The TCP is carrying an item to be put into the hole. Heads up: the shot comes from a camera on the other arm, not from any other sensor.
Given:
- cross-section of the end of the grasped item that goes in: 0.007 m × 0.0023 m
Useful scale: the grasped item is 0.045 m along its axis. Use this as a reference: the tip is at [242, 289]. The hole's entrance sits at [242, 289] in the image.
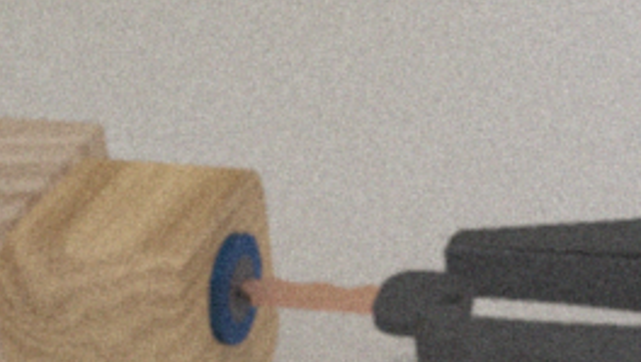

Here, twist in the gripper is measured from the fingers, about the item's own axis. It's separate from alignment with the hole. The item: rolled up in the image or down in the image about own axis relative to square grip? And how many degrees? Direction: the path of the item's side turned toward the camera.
Can't tell exactly from this view: somewhere between 31° up and 0°. A closer look or another angle would help.
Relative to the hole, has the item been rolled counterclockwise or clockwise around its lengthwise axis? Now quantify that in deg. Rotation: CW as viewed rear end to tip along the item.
Can't tell exactly from this view: somewhere between 17° clockwise and 14° counterclockwise. I'd look again from closer, or from another side.
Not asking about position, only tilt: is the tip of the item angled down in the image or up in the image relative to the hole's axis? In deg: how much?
0°
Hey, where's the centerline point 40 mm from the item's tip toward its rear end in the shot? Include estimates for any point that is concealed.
[446, 305]
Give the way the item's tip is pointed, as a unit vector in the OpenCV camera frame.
[-0.99, -0.07, 0.08]
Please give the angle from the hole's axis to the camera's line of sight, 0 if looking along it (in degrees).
70°
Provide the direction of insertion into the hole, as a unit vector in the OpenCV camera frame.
[-1.00, -0.06, 0.07]
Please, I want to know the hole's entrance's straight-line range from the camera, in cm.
28.9 cm
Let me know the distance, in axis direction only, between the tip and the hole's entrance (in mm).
0 mm
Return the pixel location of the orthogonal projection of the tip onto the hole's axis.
[242, 289]
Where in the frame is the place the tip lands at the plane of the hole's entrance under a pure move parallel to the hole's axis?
[242, 289]
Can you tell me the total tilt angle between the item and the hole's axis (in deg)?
0°
